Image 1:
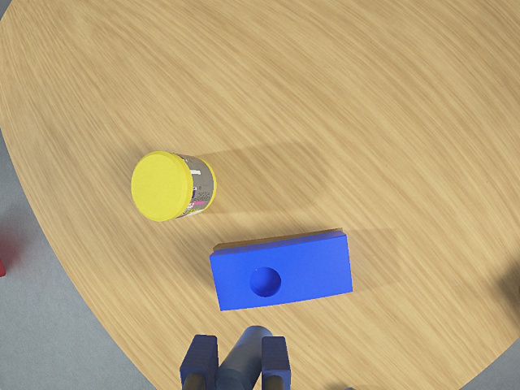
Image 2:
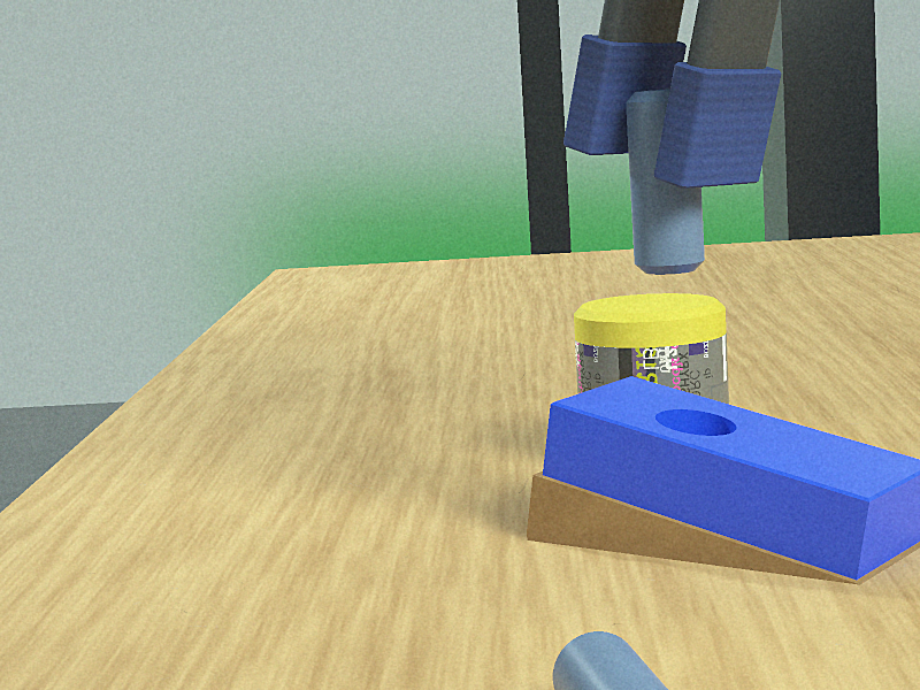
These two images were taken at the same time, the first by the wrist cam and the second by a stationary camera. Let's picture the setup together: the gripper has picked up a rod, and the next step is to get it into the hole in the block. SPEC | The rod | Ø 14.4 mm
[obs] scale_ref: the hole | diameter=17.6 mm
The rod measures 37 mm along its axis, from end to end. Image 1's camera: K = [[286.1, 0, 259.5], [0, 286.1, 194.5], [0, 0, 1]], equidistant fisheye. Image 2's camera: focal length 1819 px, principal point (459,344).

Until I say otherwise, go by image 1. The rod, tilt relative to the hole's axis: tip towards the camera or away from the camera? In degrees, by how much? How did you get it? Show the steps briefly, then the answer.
Tip at (259,337)
30 mm back along its center line: (236,376)
If it were straight, that would be at (253,376)
The difference has a component of 3.9 px away from the camera
At about 2.11 px/mm, that's 3.9 / 2.11 = 1.8 mm
Its back end leans asin(1.8 / 30) = 3° that way, so its tip points towards the camera
Answer: Towards, 3 deg
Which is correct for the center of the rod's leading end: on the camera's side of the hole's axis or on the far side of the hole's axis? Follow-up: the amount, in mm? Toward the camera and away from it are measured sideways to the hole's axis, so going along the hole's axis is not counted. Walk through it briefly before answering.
Image 1: tip at (259,337), hole at (265,282)
Image 2: tip at (669,271), hole at (695,422)
Let g be the gap along the axis, d the offset away from image 1's camera, and s the offset to the right in image 1
s ≈ 1.6 mm
In image 1 it looks 25.1 mm out along the axis: 0.32 g + 0.95 d - 0.02 s = 25.1
In image 2 it looks 29.9 mm out along the axis: 0.96 g - 0.21 d - 0.21 s = 29.9
Solving: g = 34.7 mm, d = 14.8 mm
Answer: Far side, 14.8 mm
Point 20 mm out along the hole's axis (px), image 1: (262,295)
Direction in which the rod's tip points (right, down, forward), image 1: [0.27, -0.05, 0.96]
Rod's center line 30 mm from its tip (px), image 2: (662,124)
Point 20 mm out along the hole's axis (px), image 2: (708,333)
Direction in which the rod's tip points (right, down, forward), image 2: [0.07, 0.99, 0.15]
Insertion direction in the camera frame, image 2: [-0.09, 0.96, 0.27]
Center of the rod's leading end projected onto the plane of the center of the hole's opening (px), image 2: (649,432)
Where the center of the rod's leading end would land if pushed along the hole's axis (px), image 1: (264,307)
